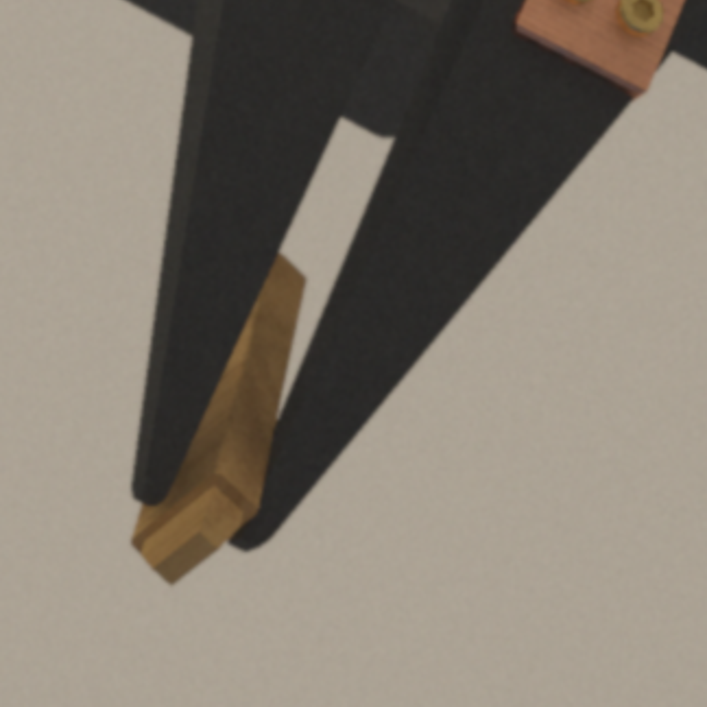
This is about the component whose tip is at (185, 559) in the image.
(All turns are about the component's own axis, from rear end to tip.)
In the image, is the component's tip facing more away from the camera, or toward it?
Toward
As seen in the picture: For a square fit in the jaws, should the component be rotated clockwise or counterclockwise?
Counterclockwise
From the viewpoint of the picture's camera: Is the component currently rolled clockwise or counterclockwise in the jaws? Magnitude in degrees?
Clockwise, 19 deg
